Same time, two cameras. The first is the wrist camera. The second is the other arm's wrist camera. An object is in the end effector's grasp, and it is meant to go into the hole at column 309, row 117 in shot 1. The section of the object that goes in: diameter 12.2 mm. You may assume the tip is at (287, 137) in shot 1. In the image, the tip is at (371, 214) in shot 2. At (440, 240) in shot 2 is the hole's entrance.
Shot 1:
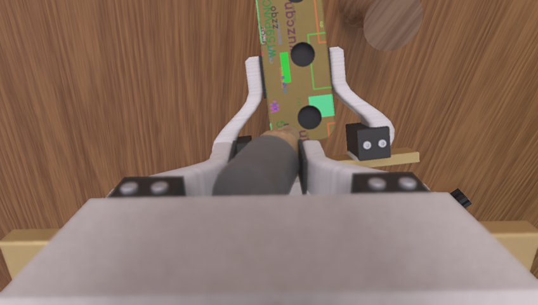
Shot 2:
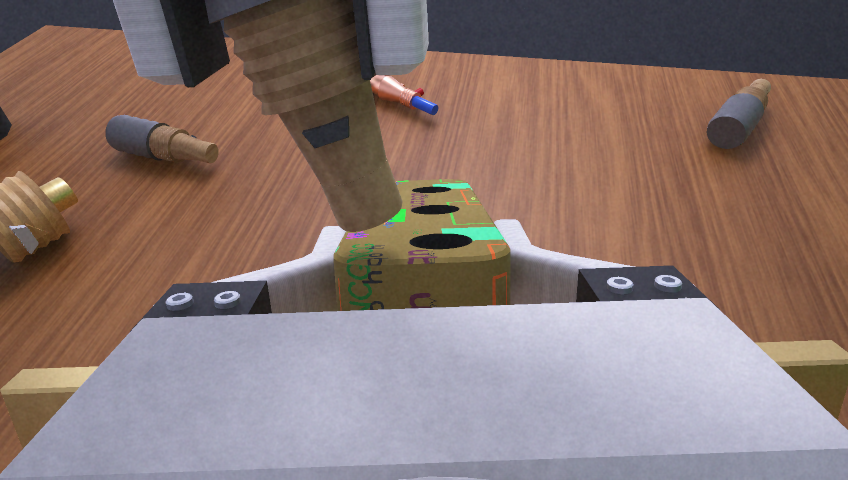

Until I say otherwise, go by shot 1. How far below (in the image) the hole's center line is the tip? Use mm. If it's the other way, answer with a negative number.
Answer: 10
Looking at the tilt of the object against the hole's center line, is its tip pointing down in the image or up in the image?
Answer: up
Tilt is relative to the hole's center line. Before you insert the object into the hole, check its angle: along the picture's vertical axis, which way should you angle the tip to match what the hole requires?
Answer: Down
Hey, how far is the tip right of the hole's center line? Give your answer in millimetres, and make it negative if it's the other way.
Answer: -12
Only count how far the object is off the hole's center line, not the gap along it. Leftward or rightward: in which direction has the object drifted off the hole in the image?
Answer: Leftward
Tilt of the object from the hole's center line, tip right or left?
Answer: right
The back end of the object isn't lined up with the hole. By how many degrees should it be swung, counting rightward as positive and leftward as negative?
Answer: +14°
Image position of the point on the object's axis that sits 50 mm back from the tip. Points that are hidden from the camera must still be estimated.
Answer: (261, 175)
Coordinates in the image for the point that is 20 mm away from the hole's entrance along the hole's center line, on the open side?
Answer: (315, 116)
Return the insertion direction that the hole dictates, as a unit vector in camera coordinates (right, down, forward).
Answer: [0.01, -0.05, 1.00]
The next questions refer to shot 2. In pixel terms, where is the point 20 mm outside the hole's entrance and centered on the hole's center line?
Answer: (437, 138)
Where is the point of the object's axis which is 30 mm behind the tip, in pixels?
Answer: (304, 47)
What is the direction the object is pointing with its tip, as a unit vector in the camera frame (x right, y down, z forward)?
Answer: [0.31, 0.85, 0.43]
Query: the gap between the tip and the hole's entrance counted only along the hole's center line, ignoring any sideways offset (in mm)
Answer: 8 mm
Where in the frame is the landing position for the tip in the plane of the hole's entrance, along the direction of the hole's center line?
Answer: (373, 255)
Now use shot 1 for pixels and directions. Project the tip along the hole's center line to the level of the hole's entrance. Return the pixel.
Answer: (287, 136)
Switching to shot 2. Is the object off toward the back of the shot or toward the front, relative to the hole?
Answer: Toward the front
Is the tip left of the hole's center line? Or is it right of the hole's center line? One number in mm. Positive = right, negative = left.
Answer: -13
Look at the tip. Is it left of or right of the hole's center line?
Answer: left
